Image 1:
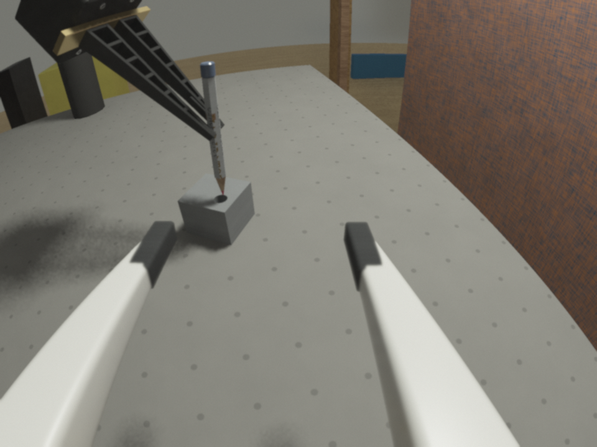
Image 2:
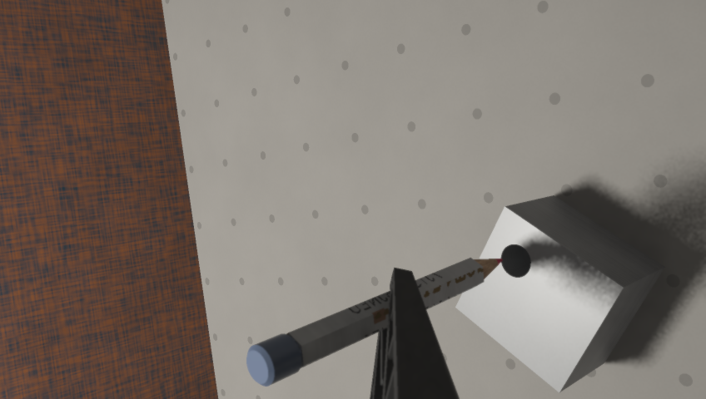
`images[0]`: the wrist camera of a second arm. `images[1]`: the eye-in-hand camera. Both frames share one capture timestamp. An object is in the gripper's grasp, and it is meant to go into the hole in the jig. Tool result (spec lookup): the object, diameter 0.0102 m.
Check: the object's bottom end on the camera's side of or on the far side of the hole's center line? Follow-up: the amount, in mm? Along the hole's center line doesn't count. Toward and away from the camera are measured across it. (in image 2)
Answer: 2 mm to the far side
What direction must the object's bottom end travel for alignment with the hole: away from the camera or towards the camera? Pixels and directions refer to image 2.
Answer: Towards
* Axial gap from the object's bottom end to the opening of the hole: 5 mm
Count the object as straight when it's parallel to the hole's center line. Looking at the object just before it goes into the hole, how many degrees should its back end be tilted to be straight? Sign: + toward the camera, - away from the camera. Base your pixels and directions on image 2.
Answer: +2.7°
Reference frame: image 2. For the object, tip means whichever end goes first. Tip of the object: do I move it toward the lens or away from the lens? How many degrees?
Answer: Away from the lens, 2.7°
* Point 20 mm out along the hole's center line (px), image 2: (483, 271)
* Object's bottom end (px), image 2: (501, 259)
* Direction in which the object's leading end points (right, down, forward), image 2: [0.69, -0.18, 0.70]
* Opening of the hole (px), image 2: (515, 260)
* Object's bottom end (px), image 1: (223, 194)
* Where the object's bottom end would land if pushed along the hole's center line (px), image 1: (223, 199)
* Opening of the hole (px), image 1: (220, 198)
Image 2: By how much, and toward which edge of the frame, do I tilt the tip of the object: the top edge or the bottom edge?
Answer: 3.3° toward the bottom edge
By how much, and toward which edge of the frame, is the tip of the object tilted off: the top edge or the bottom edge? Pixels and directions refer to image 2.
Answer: 3.3° toward the top edge
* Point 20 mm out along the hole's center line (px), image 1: (216, 178)
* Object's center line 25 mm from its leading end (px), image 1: (219, 166)
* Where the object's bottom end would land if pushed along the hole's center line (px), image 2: (508, 257)
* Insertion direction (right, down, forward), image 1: [0.02, 0.76, 0.65]
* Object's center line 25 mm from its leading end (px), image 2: (457, 279)
